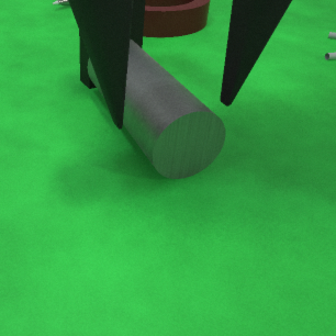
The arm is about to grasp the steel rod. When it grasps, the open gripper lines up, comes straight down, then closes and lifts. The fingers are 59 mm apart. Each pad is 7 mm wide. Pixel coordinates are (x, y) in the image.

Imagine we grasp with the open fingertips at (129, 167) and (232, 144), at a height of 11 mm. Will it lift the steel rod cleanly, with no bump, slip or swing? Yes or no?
No
